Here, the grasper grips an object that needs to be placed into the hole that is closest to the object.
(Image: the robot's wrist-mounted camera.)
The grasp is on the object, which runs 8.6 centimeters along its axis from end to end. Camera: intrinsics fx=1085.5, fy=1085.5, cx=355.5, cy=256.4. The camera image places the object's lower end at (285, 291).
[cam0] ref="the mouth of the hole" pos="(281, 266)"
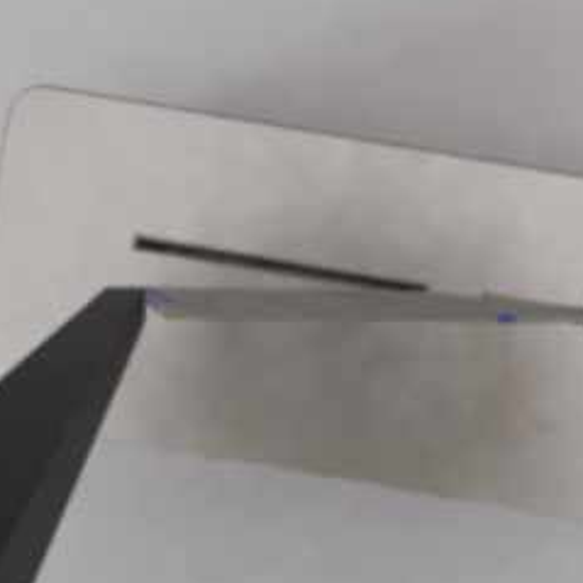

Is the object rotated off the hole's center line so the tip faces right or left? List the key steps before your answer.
Tip at (285, 291)
50 mm back along its center line: (352, 303)
If it were straight, that would be at (262, 285)
The difference has a component of 89.8 px right
At about 7.57 px/mm, that's 89.8 / 7.57 = 11.9 mm
Its tail end leans asin(11.9 / 50) = 14° that way, so its tip points left
Final answer: left

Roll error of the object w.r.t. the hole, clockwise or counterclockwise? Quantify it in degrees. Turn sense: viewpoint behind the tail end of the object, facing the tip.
counterclockwise, 9°

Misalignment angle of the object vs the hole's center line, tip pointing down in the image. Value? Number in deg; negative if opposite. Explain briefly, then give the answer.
Tip at (285, 291)
50 mm back along its center line: (352, 303)
If it were straight, that would be at (262, 285)
The difference has a component of 17.3 px down in the image
At about 7.57 px/mm, that's 17.3 / 7.57 = 2.3 mm
Its tail end leans asin(2.3 / 50) = 3° that way, so its tip points up in the image
Final answer: -3

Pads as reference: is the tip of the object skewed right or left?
left

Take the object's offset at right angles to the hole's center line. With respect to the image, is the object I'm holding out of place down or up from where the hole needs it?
down

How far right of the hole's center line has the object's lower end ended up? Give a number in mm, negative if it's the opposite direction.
1.2

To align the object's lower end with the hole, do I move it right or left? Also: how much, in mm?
left, 1.2 mm

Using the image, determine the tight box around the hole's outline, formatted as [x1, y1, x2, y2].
[137, 237, 425, 295]

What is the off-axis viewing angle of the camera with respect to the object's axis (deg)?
10°

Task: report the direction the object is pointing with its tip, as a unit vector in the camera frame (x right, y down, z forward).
[-0.24, 0.00, 0.97]

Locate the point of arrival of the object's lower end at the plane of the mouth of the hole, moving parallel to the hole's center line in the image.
(288, 292)

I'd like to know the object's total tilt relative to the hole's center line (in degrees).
14°
